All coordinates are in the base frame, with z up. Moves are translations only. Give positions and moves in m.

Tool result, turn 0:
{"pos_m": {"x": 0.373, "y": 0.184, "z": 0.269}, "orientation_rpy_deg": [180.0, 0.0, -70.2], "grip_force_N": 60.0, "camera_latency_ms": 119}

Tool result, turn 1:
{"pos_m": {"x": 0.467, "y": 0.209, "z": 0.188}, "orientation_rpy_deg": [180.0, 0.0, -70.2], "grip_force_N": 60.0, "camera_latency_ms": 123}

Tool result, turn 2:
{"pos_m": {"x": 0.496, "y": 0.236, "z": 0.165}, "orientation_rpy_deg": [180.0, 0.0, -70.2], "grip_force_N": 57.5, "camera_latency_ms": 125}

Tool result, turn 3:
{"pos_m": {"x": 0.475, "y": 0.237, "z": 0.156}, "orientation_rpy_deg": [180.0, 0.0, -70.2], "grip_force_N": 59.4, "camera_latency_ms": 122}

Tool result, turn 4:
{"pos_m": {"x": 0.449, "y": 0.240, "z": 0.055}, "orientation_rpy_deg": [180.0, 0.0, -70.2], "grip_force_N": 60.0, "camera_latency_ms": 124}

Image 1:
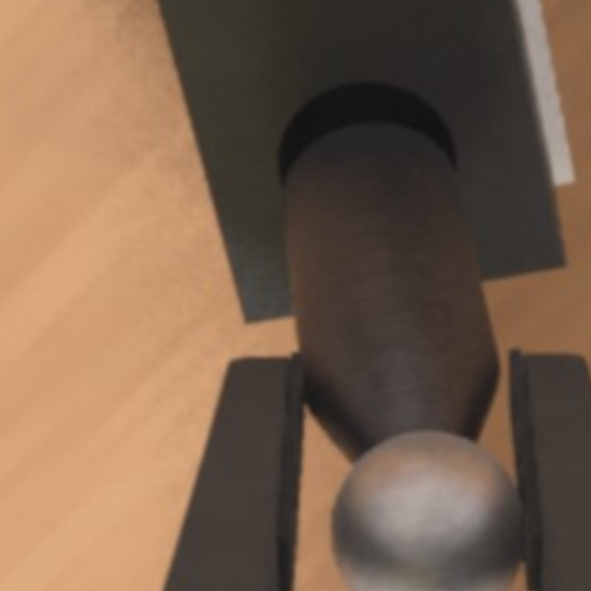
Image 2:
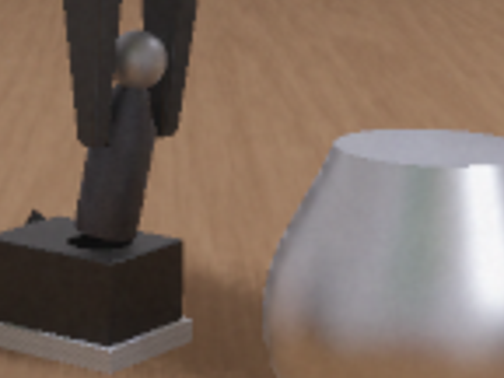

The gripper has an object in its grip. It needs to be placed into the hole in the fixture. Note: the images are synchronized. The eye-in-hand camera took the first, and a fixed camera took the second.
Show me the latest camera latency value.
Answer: 124 ms

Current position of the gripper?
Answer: {"x": 0.449, "y": 0.240, "z": 0.055}

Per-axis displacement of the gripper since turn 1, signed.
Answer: {"x": -0.018, "y": 0.031, "z": -0.133}

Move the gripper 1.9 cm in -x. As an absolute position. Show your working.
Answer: Now at {"x": 0.449, "y": 0.240, "z": 0.055}
Move by {"x": -0.019, "y": 0.000, "z": 0.000}
x: 0.449 - 0.019 = 0.430
y: 0.240 + 0.000 = 0.240
z: 0.055 + 0.000 = 0.055
Answer: {"x": 0.430, "y": 0.240, "z": 0.055}
